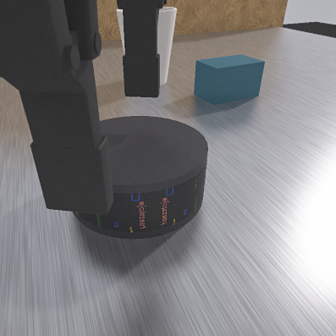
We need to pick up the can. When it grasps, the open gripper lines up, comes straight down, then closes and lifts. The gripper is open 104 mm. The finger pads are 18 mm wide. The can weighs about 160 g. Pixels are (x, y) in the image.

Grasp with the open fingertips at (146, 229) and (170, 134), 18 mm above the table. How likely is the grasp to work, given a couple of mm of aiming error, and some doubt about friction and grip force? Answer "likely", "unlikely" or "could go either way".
likely
